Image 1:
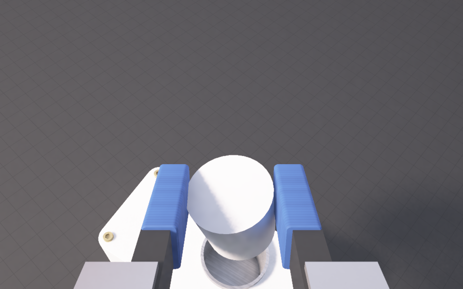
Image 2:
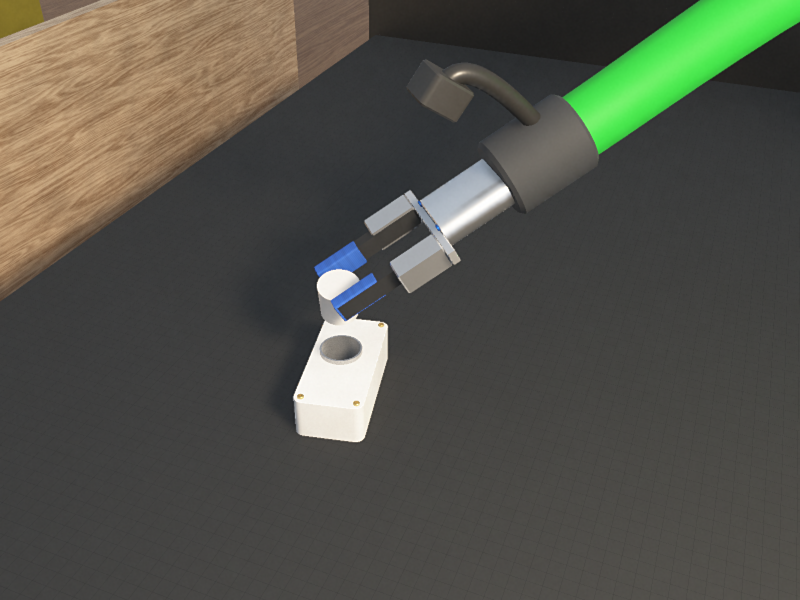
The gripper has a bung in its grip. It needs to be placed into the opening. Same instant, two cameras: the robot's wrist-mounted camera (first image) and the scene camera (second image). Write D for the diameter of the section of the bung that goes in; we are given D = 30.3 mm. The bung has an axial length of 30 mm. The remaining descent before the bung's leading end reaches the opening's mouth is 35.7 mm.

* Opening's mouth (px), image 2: (341, 347)
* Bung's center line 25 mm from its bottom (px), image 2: (338, 289)
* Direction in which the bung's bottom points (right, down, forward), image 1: [0.16, 0.58, 0.79]
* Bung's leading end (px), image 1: (240, 226)
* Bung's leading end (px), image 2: (339, 311)
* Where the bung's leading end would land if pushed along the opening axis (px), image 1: (234, 253)
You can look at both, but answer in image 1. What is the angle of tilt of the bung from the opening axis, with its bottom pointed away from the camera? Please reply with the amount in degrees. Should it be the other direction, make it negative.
0
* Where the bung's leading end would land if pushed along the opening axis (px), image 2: (341, 348)
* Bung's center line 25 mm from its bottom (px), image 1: (230, 198)
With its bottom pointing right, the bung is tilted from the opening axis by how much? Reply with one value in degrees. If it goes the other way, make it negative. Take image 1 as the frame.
14
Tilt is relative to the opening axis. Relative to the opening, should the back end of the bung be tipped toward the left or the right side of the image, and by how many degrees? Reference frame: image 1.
Toward the right side, 14 degrees
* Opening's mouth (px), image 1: (235, 253)
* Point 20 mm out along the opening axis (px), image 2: (340, 327)
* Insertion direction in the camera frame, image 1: [-0.07, 0.54, 0.84]
